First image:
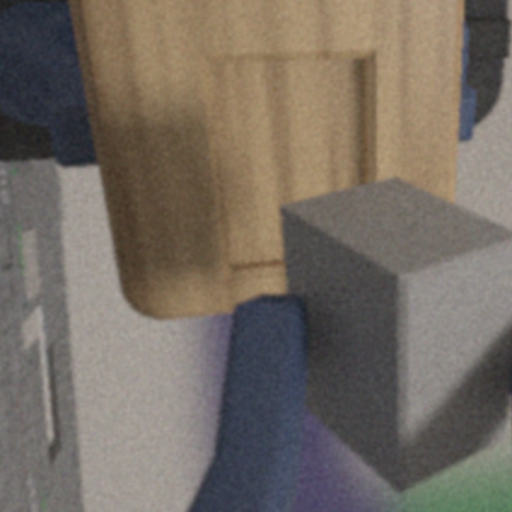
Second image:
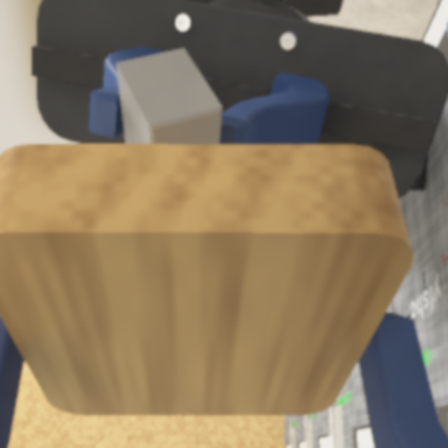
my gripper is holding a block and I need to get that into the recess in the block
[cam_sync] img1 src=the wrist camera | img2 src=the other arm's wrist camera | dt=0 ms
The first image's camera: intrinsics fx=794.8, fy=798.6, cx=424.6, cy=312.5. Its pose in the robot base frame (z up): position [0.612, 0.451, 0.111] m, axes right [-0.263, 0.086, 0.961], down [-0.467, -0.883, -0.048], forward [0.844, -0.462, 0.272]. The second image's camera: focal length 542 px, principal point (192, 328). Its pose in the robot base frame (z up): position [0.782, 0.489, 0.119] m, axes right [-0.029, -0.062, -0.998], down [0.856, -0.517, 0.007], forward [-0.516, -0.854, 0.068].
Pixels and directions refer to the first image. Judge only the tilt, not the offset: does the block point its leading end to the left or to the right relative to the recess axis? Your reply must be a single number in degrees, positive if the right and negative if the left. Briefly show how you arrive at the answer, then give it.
Leading end at (341, 288)
20 mm back along its center line: (450, 361)
If it were straight, that would be at (383, 379)
The difference has a component of 69.6 px to the right
At about 10.15 px/mm, that's 69.6 / 10.15 = 6.9 mm
Its tail end leans asin(6.9 / 20) = 20° that way, so its leading end points to the left
So: -20
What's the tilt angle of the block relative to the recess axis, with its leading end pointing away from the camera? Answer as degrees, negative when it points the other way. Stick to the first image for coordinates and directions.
-8
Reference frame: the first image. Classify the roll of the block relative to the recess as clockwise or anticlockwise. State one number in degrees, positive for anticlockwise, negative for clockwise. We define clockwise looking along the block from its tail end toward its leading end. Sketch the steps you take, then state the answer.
Across its leading end, its midline runs from (337, 193) to (344, 371)
Matched to the recess, that would run from (338, 193) to (343, 372)
So it's rolled about 1° anticlockwise
So: 1
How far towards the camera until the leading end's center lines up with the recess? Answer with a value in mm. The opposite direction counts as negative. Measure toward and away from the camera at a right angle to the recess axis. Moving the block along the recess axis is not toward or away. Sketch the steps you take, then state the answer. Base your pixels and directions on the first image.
The first image: leading end at (341, 288), recess at (297, 171)
The second image: leading end at (187, 167), recess at (186, 277)
Let g be the gap along the axis, d the offset away from the first image's camera, and s the offset to the right in the first image
s ≈ -1.3 mm
In the first image it looks 14.2 mm out along the axis: 0.34 g + 0.94 d + 0.01 s = 14.2
In the second image it looks 22.9 mm out along the axis: 0.8 g - 0.56 d + 0.21 s = 22.9
Solving: g = 31.6 mm, d = 3.7 mm
So: 3.7
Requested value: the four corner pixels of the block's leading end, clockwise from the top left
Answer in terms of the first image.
(282, 207), (388, 180), (389, 354), (296, 390)
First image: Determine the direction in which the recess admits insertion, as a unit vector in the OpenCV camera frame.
[-0.29, -0.47, 0.84]
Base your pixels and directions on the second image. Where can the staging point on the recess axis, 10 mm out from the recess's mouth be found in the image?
(186, 233)
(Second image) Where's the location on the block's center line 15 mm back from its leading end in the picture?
(162, 123)
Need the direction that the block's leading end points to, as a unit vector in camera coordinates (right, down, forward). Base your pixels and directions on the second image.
[0.37, 0.80, -0.48]
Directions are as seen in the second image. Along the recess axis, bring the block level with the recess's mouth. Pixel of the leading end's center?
(186, 290)
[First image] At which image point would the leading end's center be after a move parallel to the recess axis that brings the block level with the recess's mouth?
(299, 196)
